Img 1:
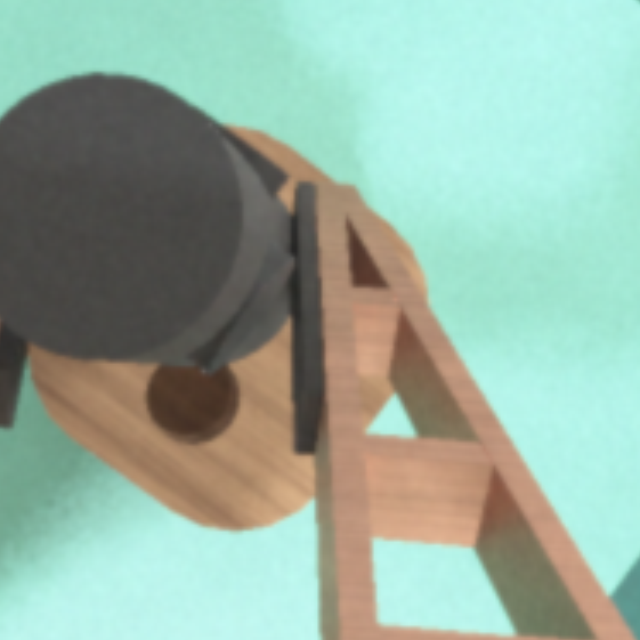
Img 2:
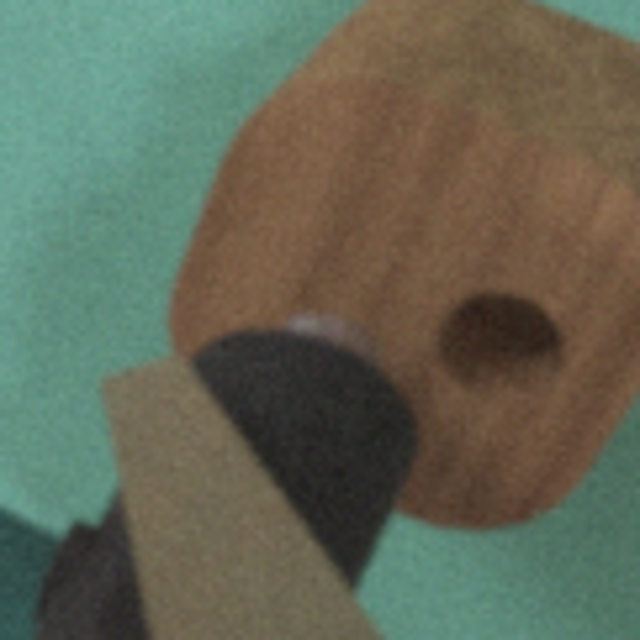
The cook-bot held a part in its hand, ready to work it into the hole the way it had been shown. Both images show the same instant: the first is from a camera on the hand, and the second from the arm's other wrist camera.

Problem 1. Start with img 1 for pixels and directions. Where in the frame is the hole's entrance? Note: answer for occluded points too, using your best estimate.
[193, 397]
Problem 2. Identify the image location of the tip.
[214, 270]
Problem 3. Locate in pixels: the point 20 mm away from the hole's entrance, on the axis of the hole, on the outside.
[213, 418]
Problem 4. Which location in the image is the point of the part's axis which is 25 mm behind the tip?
[179, 253]
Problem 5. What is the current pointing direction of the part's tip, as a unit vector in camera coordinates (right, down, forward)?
[0.16, 0.05, 0.99]
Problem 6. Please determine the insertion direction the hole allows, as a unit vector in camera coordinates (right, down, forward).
[-0.09, -0.04, 0.99]
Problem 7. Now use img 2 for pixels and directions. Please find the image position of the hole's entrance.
[499, 347]
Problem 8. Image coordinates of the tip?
[331, 353]
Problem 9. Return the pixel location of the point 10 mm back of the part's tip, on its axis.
[293, 428]
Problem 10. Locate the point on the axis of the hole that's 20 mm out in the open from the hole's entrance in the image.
[434, 458]
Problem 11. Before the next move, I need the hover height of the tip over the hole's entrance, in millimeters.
1.4
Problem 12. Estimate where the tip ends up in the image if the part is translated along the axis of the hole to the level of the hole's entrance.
[336, 346]
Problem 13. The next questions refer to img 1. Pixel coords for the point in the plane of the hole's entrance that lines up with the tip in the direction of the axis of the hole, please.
[212, 269]
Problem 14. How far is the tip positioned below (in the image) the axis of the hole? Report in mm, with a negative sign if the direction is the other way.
-14.2
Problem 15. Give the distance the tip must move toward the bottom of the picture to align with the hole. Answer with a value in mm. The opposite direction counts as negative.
14.2
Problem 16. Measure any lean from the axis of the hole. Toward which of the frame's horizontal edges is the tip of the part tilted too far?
Toward the bottom edge
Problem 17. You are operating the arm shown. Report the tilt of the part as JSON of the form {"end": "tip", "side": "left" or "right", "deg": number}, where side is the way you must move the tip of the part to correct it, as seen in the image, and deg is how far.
{"end": "tip", "side": "left", "deg": 14}
